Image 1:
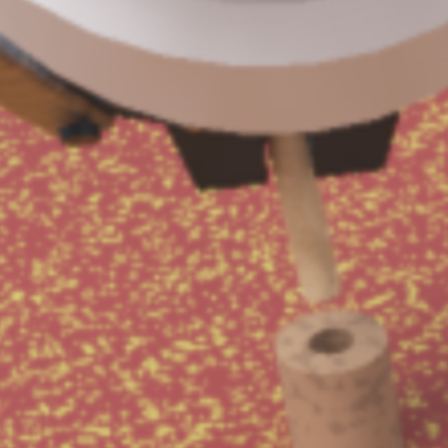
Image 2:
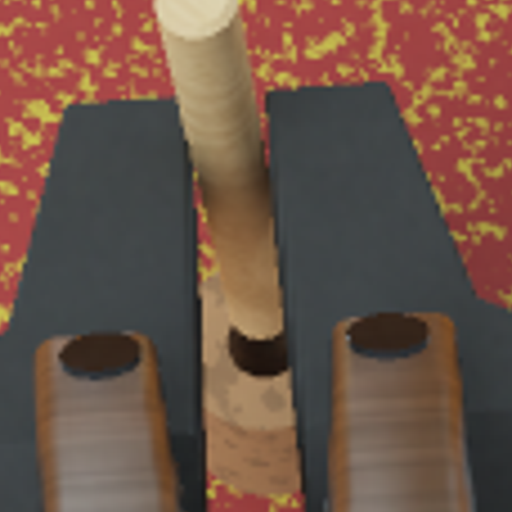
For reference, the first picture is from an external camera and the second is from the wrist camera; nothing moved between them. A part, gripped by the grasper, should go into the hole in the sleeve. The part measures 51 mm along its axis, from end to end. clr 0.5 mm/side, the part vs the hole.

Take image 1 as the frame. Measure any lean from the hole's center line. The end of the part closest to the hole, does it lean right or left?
It leans right.
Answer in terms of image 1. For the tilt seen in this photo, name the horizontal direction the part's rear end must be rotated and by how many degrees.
Right, 4°
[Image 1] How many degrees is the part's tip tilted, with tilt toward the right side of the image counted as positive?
4°
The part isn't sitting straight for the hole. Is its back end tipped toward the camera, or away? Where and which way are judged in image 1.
Away
